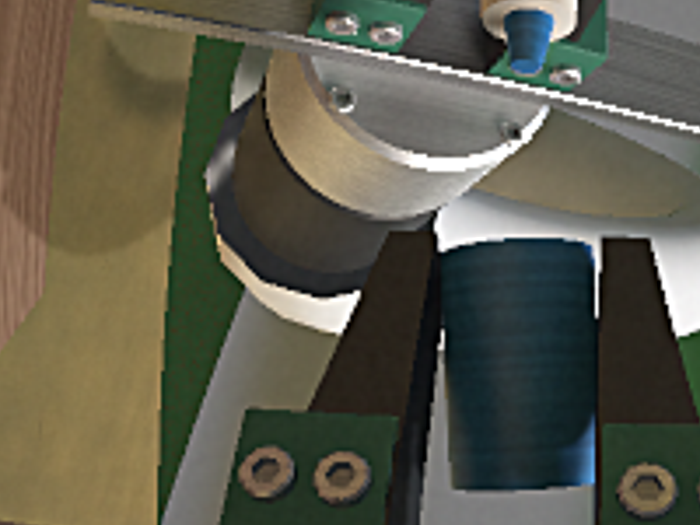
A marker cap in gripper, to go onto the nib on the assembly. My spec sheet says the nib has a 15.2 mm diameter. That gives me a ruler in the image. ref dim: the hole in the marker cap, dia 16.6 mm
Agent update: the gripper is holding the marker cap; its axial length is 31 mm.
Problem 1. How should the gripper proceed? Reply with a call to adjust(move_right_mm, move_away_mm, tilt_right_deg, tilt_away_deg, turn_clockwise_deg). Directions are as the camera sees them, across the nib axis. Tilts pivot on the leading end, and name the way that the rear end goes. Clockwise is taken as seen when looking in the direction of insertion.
adjust(0.2, 1.8, -5, -7, 0)
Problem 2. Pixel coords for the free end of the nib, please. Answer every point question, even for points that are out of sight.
(526, 66)
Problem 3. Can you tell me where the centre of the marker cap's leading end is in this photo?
(516, 251)
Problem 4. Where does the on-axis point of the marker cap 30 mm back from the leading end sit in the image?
(528, 479)
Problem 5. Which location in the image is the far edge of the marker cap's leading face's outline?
(515, 262)
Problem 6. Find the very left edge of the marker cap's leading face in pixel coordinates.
(439, 254)
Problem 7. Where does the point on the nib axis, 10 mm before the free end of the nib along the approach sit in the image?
(523, 129)
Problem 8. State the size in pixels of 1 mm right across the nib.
7.0
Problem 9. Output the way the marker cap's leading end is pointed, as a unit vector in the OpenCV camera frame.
[-0.06, -0.99, 0.10]
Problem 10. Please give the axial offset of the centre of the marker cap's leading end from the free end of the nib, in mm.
28.3 mm
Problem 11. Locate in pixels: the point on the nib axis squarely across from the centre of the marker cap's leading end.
(517, 254)
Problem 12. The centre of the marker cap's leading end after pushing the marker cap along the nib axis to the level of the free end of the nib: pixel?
(525, 60)
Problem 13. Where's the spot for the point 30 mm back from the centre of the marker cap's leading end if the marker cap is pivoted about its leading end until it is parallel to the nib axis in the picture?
(508, 479)
